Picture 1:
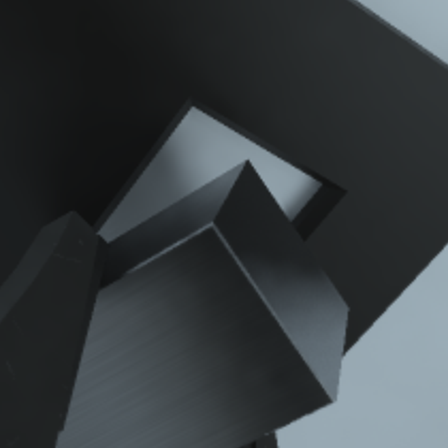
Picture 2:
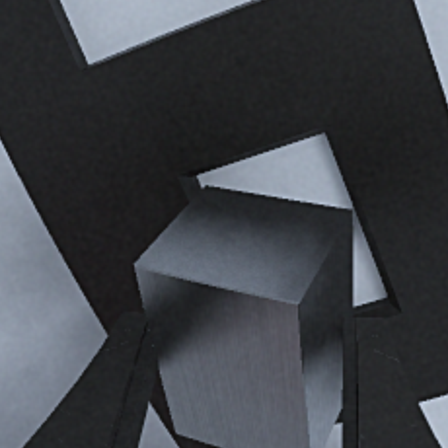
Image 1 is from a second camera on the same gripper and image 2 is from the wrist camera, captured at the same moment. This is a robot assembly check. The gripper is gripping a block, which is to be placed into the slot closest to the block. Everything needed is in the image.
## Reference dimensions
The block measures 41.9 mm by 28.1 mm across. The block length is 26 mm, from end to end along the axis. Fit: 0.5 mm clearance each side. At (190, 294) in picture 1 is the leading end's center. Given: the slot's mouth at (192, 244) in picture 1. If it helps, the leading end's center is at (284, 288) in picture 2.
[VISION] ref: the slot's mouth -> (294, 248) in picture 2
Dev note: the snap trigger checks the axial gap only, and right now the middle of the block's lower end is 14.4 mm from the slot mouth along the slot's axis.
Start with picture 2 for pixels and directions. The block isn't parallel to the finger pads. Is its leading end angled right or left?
Right
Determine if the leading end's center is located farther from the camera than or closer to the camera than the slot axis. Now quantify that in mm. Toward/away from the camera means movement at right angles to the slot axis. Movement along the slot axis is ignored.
Farther, 1 mm
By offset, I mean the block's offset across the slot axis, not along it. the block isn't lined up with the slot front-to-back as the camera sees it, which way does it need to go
forward, toward the camera
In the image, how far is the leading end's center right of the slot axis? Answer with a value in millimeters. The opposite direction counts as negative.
-1
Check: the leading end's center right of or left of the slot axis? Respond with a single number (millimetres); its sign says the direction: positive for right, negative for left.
-1
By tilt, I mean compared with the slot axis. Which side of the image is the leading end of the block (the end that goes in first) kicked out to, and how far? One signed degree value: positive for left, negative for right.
-17°
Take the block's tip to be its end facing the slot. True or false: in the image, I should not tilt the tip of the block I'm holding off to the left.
False
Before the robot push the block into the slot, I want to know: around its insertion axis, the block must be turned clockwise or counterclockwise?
Counterclockwise
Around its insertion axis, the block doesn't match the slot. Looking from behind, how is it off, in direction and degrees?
Clockwise by 19°
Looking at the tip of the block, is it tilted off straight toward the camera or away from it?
Toward
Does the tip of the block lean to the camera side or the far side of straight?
It leans to the camera side, by 10°.
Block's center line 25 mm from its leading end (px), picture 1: (145, 380)
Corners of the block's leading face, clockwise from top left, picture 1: (41, 282), (248, 158), (348, 306), (137, 416)
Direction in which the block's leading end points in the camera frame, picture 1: [0.18, -0.25, 0.95]
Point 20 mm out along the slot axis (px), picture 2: (287, 301)
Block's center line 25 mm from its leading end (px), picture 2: (229, 377)
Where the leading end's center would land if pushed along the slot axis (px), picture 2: (289, 250)
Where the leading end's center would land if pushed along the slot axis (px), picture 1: (186, 242)
